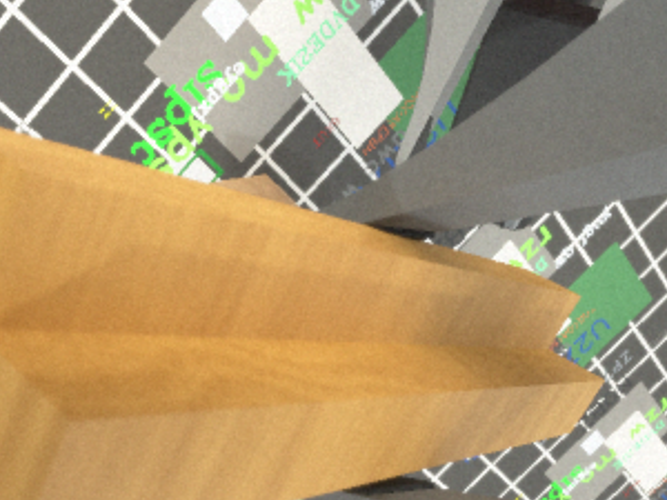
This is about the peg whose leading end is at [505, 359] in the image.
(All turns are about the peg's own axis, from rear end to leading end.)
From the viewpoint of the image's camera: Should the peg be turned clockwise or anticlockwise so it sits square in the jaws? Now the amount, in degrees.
31 degrees anticlockwise
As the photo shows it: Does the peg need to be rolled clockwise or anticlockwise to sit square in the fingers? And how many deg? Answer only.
31 degrees anticlockwise
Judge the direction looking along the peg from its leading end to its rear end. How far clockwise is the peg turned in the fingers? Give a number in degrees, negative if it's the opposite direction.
-31
